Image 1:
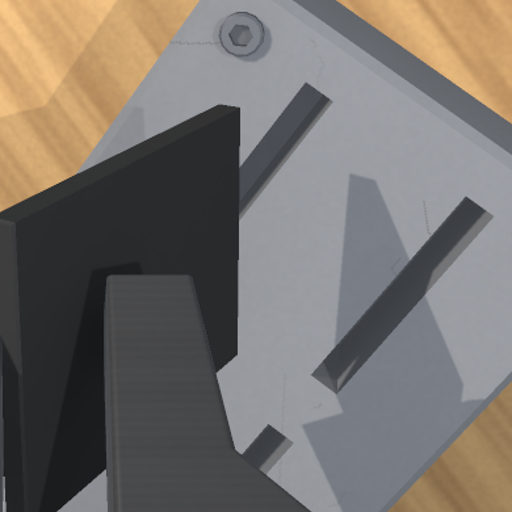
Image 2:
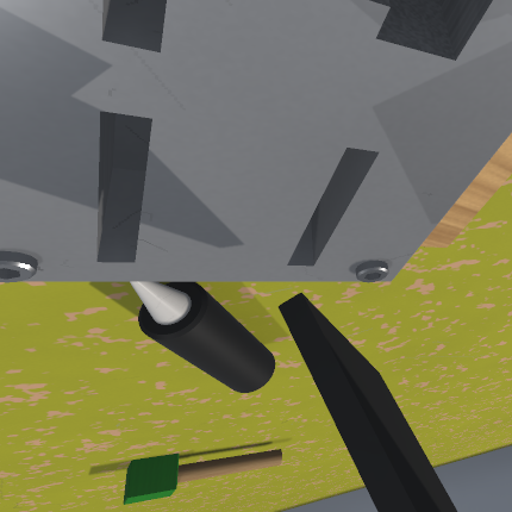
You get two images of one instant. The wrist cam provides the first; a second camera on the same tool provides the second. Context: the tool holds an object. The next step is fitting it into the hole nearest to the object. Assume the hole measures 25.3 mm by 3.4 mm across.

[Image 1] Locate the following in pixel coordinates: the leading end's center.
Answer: (229, 231)
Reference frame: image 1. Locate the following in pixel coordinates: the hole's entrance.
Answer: (245, 186)
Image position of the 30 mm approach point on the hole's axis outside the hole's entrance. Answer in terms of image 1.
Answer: (206, 293)
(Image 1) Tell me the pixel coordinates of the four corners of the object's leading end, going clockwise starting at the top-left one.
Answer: (220, 103), (241, 106), (238, 353), (218, 348)
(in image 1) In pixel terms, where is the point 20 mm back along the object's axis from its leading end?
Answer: (106, 316)
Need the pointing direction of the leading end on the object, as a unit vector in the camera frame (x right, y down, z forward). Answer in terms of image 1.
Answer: [0.60, -0.23, 0.77]
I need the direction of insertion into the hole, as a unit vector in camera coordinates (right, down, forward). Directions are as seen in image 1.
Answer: [0.26, -0.21, 0.94]
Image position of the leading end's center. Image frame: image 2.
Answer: (337, 344)
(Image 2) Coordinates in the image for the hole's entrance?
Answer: (327, 215)
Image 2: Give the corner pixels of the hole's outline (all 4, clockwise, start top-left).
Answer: (346, 147), (379, 152), (313, 265), (286, 265)
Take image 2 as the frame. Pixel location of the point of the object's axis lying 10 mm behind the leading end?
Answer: (382, 428)
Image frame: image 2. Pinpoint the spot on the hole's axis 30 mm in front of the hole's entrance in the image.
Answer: (350, 501)
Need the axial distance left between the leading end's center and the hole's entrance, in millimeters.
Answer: 15.5 mm
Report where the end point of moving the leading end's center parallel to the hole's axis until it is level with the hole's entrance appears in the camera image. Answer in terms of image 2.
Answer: (327, 216)
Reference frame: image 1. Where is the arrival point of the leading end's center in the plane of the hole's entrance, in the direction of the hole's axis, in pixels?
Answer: (247, 184)
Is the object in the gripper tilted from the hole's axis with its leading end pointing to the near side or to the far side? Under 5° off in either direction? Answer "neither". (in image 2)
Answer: Far side
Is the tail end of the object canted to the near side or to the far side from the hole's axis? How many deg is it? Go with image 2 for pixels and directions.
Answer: Near side, 10°
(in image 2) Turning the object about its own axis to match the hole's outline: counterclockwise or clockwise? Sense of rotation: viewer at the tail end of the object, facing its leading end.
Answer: Clockwise
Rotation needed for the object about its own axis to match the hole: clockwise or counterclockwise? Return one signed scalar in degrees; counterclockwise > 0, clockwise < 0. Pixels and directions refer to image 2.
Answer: -34
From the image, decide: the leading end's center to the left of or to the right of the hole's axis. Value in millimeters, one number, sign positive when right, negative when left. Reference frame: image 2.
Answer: -0.1
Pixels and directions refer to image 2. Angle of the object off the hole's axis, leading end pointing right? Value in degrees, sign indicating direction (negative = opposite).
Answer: -19
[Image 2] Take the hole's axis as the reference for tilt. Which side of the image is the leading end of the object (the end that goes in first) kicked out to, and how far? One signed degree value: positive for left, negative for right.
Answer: 19°
